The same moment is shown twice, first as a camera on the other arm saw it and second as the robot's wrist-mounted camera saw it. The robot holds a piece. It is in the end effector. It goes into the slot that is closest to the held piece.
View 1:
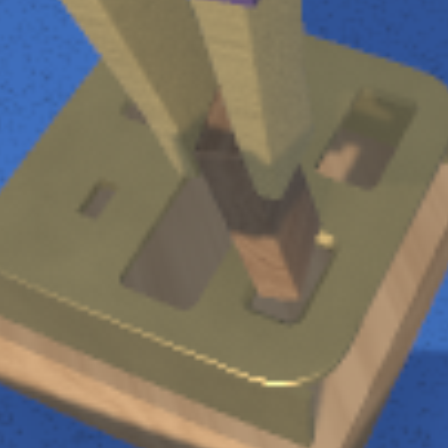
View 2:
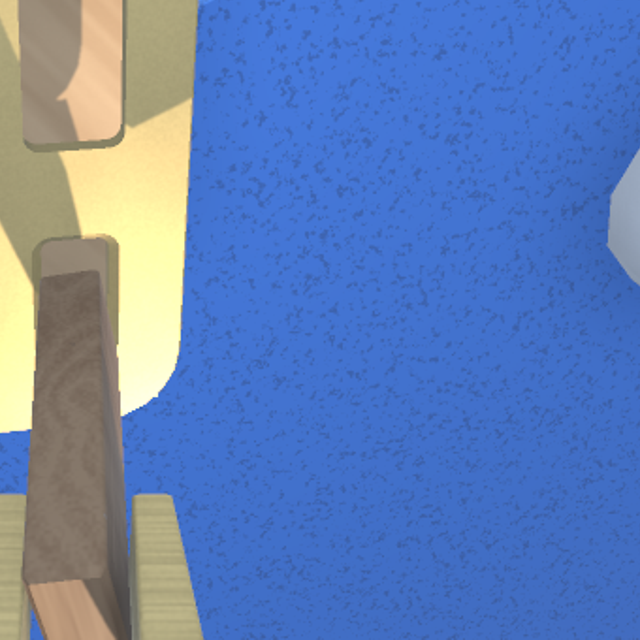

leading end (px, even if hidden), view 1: (290, 259)
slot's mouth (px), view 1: (291, 272)
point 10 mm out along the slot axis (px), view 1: (290, 251)
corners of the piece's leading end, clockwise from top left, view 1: (284, 222), (318, 225), (297, 299), (262, 294)
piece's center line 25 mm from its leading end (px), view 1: (269, 205)
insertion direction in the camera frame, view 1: [-0.02, 0.59, 0.81]
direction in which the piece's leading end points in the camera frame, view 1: [0.16, 0.55, 0.82]
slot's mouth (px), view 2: (76, 300)
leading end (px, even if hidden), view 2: (80, 317)
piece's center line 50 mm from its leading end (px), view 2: (80, 551)
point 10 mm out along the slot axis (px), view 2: (84, 330)
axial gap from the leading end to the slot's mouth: 5.9 mm
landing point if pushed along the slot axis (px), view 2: (75, 300)
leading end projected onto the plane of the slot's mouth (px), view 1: (291, 272)
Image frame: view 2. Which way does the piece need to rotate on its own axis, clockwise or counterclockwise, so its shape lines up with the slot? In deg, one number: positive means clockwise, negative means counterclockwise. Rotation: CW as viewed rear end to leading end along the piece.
10
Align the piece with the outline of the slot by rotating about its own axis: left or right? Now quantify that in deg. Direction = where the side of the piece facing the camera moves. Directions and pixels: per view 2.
right, 10°
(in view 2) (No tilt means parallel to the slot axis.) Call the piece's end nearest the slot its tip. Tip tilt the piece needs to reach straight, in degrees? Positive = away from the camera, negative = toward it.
+5°
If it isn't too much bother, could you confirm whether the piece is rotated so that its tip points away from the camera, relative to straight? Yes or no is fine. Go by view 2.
No
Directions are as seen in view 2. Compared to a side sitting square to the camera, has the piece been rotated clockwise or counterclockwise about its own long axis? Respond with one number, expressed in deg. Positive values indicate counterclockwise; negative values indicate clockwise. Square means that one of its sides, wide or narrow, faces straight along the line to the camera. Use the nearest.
10
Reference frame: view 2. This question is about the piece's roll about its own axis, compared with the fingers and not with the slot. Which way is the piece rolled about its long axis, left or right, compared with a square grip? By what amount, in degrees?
left, 10°
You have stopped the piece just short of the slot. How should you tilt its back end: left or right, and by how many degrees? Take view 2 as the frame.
Right, 10°
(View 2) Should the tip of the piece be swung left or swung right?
It should be swung left.
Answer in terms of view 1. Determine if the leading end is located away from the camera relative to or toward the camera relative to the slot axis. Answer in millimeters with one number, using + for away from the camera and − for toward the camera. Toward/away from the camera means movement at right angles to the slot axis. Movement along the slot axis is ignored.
0.1
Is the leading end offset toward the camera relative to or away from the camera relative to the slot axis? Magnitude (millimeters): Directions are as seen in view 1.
away, 0.1 mm
